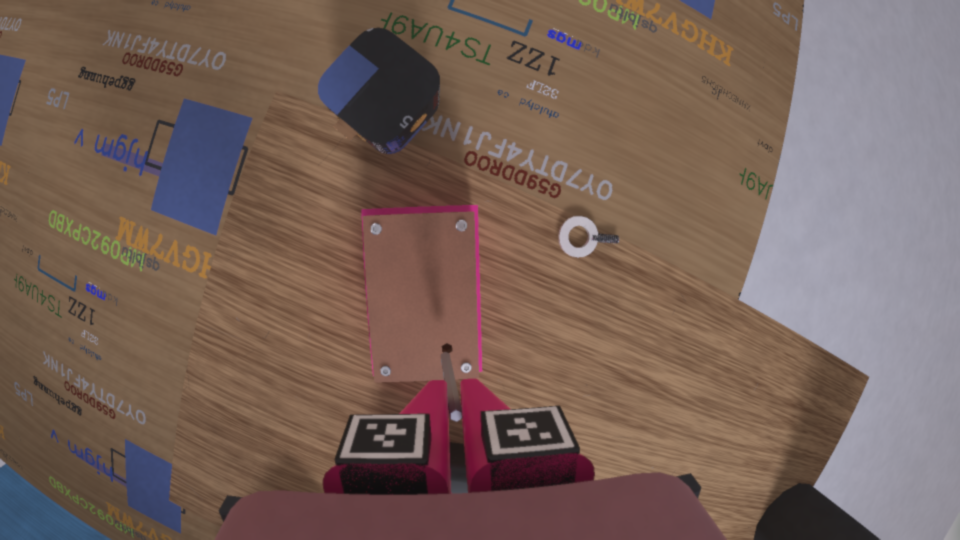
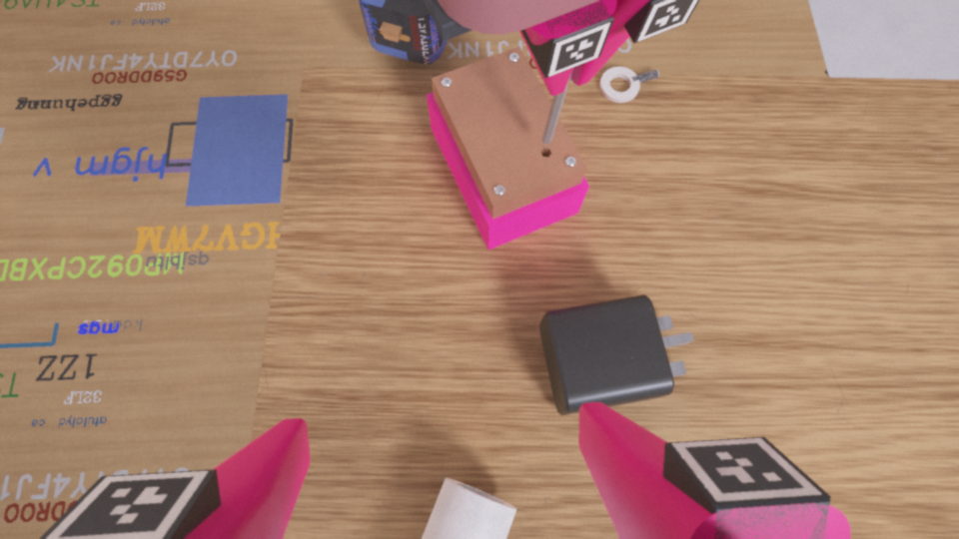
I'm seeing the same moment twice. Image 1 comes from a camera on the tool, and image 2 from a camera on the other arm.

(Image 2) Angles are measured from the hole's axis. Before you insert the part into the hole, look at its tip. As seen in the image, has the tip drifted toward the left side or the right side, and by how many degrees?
The left side, 2.1 degrees
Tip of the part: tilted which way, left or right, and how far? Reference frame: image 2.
2.1° to the left
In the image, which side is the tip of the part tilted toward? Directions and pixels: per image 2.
Left
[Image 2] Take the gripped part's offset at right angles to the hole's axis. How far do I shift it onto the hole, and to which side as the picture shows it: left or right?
1 mm to the right
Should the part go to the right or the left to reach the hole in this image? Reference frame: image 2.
The right
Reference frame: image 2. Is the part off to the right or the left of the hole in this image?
The left
